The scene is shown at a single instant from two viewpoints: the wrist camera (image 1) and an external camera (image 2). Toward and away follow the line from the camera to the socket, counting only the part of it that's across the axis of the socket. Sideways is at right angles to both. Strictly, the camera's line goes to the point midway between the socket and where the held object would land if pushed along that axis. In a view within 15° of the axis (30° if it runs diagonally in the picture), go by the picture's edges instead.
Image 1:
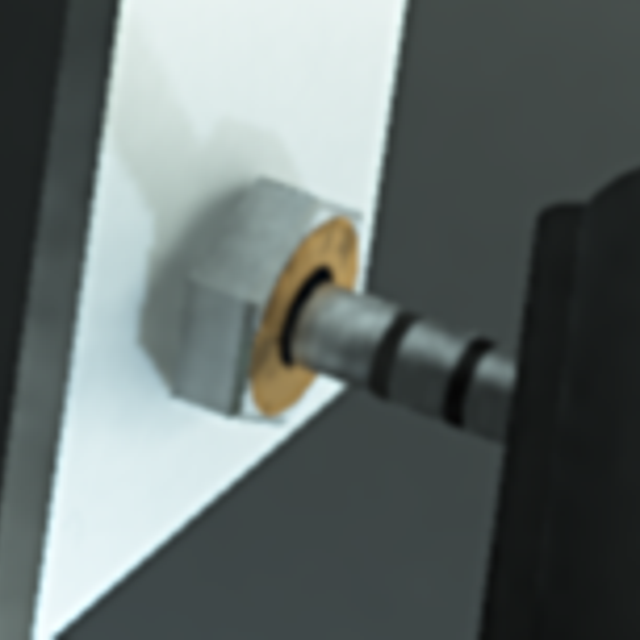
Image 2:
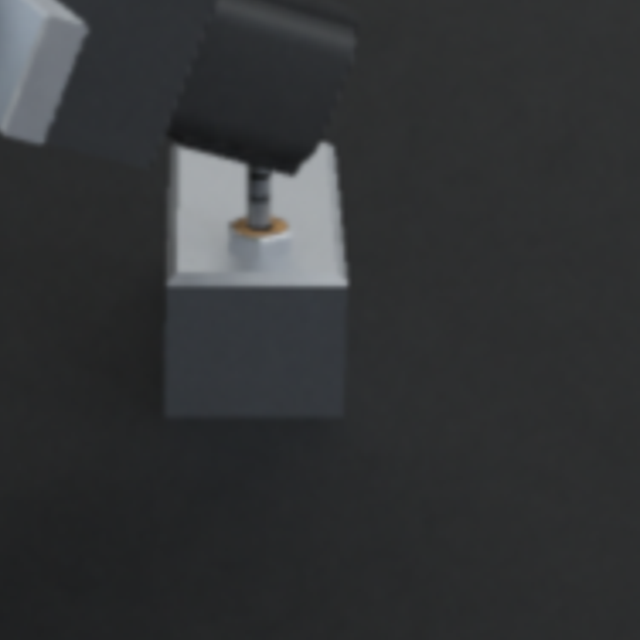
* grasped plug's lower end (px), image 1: (305, 321)
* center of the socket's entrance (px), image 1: (306, 315)
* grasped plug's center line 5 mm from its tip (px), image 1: (408, 359)
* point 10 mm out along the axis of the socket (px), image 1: (513, 391)
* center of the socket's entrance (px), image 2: (260, 226)
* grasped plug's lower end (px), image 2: (258, 225)
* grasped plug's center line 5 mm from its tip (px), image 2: (258, 193)
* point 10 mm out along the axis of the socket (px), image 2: (261, 162)
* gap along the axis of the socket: 0 mm
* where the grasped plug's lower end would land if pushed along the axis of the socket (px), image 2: (258, 226)
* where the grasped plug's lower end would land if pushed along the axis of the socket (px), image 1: (302, 319)

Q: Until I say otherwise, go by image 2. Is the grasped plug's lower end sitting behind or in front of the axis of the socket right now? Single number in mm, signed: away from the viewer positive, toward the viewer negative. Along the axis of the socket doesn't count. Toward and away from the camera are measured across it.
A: 0

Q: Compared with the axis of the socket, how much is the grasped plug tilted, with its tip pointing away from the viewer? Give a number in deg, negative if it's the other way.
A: 0
